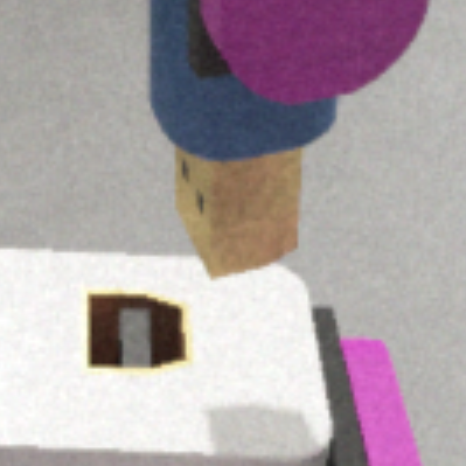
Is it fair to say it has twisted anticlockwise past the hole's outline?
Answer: Yes

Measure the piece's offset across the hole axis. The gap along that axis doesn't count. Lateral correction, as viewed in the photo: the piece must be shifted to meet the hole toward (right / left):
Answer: Left

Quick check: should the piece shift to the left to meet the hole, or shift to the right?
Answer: It should shift to the left.

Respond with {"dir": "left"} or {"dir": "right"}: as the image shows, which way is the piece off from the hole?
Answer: {"dir": "right"}

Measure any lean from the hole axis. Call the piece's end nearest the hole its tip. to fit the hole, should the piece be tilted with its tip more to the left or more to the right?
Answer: left

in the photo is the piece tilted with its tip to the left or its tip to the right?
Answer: right

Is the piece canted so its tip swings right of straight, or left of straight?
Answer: Right

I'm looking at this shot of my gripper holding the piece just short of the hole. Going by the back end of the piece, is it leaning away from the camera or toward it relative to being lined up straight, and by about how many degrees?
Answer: Toward the camera, 4°

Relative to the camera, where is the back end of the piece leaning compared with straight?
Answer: Toward the camera
